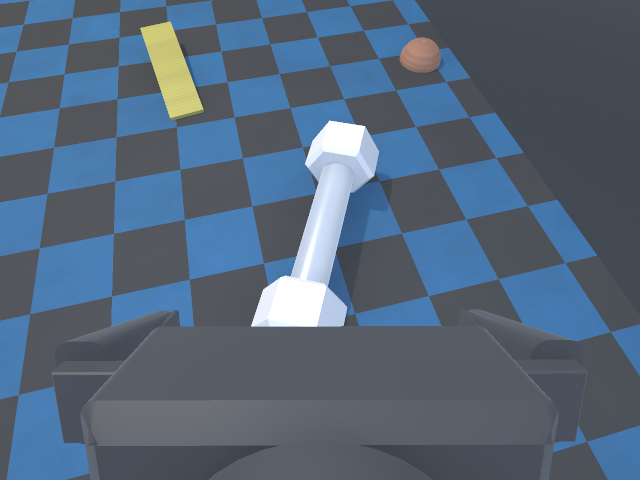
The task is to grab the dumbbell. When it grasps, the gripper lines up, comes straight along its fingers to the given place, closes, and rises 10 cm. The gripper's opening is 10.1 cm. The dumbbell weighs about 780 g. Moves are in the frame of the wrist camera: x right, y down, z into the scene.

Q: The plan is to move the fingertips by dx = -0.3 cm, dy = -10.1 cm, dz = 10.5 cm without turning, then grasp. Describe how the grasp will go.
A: The fingers miss it, and close on air.

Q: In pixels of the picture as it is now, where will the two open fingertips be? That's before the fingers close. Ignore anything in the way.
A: (233, 125) and (395, 124)

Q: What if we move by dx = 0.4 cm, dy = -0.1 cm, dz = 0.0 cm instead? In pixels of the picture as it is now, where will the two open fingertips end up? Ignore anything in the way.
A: (191, 318) and (470, 317)
